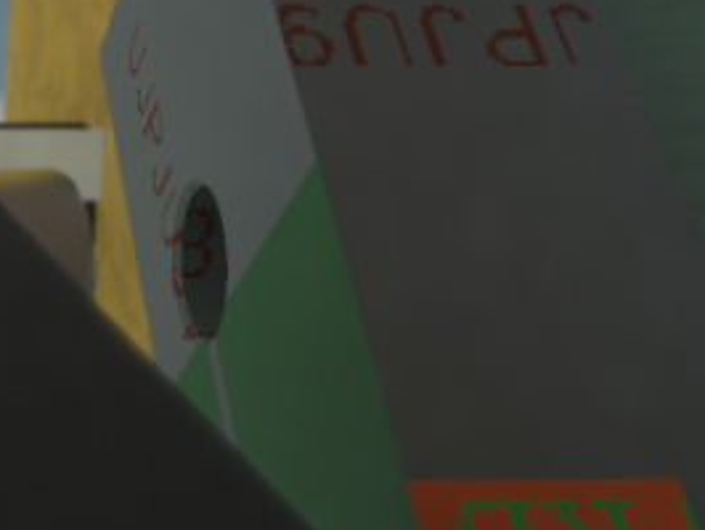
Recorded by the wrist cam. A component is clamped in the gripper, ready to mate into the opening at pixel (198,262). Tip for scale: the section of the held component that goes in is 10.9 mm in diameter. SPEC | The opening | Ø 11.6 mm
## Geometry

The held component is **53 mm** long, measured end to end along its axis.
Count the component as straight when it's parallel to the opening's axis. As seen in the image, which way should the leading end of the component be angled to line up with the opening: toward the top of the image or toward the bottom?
bottom

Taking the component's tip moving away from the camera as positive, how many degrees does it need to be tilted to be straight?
-7°

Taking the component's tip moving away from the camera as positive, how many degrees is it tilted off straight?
7°

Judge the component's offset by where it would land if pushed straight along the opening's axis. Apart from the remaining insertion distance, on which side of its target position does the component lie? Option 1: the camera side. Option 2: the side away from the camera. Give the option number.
1

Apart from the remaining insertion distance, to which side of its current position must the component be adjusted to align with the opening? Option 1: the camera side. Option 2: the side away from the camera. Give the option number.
2
